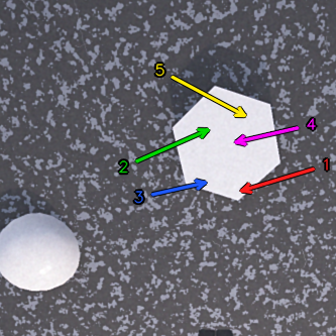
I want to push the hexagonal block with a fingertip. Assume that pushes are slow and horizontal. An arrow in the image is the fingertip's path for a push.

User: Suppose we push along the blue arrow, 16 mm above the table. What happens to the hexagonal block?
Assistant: It slides, and turns counterclockwise by about 15° (seen from above).
